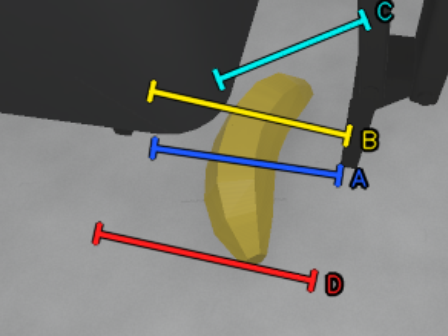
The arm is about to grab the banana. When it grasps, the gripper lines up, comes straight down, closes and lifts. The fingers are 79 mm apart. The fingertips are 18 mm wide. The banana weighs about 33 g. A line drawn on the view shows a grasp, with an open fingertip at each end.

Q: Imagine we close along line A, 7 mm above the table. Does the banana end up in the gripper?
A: Yes
